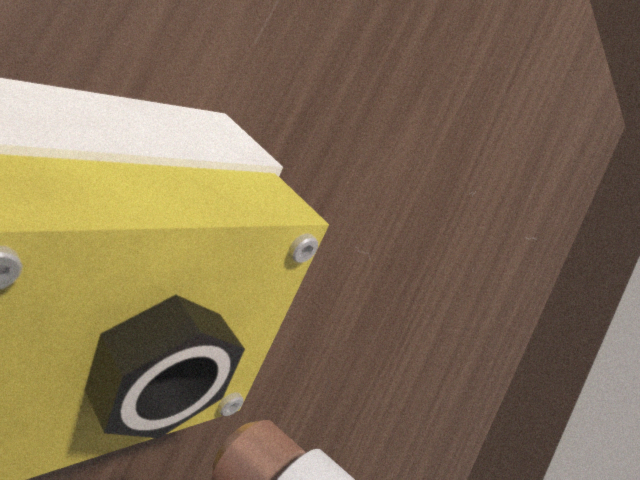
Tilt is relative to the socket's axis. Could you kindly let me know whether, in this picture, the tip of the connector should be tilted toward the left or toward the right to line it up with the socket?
The tip should be tilted toward the right.
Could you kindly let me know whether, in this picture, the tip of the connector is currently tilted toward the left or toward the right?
The tip is tilted toward the left.
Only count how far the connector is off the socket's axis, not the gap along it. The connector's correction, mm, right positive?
-3.4 mm
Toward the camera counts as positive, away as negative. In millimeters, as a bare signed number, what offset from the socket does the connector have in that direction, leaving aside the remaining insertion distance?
-12.5
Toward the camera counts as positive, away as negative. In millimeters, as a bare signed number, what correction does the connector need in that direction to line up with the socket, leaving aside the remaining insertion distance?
12.5
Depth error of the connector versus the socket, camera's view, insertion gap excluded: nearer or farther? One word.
farther
